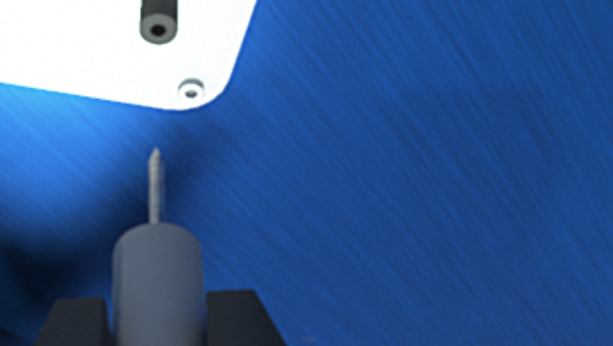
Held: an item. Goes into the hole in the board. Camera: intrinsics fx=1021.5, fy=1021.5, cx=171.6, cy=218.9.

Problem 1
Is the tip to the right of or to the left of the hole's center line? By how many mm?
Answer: 0 mm
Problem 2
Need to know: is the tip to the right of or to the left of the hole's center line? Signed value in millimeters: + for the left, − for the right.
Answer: 0
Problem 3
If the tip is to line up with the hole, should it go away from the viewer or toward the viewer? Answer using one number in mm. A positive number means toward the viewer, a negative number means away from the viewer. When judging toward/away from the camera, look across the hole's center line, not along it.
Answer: +2
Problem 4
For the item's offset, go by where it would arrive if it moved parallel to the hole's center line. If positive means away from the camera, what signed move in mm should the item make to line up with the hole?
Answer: -2 mm
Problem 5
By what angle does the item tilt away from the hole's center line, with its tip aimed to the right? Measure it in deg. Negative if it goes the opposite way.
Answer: -2.1
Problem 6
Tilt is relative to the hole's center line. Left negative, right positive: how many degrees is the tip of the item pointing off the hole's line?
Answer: -2.1°
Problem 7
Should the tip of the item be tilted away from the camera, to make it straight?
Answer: No
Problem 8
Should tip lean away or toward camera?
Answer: toward
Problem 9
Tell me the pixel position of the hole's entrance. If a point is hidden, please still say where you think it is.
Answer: (158, 30)
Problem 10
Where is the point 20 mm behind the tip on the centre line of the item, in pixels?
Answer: (158, 259)
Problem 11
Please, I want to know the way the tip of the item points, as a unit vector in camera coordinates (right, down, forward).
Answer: [-0.02, -0.68, 0.74]
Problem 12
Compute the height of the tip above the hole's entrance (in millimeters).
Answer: 21
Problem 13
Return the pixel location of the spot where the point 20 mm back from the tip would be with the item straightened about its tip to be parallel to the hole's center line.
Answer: (151, 275)
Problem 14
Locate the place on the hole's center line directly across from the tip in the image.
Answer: (153, 137)
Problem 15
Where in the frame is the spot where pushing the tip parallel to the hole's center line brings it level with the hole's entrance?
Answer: (160, 42)
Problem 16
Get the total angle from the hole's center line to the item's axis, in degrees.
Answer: 8.3
